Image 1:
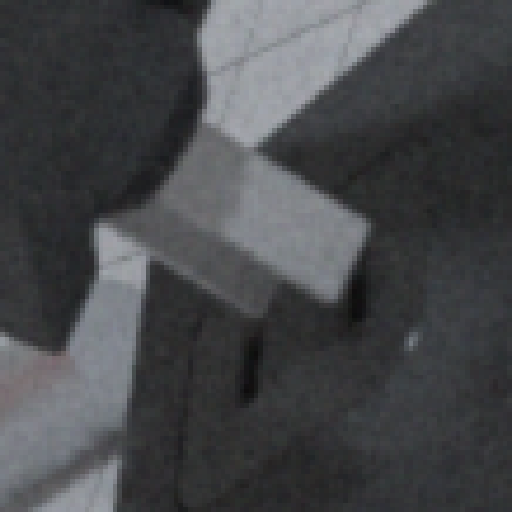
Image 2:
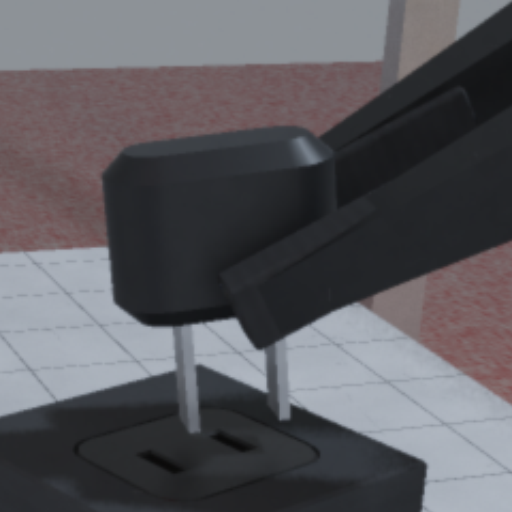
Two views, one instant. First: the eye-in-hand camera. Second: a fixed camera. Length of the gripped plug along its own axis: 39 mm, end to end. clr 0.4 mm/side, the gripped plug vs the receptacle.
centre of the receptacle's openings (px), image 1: (300, 326)
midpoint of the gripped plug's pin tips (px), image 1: (315, 275)
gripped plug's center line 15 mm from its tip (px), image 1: (145, 171)
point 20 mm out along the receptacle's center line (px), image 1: (86, 200)
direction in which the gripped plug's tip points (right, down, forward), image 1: [0.81, 0.46, 0.37]
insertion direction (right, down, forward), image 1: [0.77, 0.42, 0.49]
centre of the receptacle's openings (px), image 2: (197, 451)
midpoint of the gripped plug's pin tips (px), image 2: (234, 420)
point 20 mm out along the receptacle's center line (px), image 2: (206, 313)
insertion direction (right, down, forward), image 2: [-0.04, 0.93, 0.37]
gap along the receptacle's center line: 3.4 mm
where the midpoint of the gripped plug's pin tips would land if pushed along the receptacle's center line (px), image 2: (233, 443)
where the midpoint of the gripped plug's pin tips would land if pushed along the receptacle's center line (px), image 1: (351, 296)
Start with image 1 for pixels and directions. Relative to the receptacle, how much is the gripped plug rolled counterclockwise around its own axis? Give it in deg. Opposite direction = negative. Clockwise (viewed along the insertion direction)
-30
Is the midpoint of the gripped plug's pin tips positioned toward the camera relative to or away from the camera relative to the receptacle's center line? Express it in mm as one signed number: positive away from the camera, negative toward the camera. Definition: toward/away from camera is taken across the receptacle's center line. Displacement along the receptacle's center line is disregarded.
-4.8
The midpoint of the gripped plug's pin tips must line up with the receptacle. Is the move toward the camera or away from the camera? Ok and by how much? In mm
away, 4.8 mm
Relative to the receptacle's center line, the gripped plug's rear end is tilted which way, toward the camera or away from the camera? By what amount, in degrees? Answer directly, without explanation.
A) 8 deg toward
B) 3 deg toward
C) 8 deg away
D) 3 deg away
C
